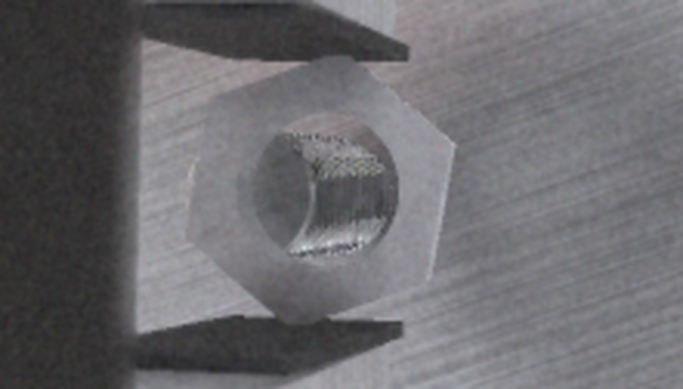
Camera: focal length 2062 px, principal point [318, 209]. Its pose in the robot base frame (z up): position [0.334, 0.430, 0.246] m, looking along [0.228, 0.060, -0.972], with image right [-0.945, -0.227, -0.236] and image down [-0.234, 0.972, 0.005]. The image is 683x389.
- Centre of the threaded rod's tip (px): [248, 196]
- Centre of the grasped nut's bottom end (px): [329, 189]
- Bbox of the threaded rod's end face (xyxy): [184, 129, 313, 263]
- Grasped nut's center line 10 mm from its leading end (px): [317, 190]
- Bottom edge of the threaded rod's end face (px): [248, 263]
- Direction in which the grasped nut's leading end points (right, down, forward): [0.10, -0.01, 1.00]
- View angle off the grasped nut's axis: 5 deg
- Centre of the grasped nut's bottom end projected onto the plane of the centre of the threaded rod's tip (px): [338, 190]
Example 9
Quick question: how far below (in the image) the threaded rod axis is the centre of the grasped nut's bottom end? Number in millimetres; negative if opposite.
-0.5
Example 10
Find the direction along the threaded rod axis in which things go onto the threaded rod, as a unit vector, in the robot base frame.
[0.00, 0.00, -1.00]
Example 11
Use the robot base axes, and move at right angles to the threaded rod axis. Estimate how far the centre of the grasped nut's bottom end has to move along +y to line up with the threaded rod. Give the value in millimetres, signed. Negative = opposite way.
2.4
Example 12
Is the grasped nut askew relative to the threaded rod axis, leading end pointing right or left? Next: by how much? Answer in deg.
8 deg left
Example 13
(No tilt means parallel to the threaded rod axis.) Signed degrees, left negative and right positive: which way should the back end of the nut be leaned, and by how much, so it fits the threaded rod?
-8°
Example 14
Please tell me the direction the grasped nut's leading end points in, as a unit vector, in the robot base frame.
[0.14, 0.02, -0.99]
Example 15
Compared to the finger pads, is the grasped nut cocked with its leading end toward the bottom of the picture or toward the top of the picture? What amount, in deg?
0 deg
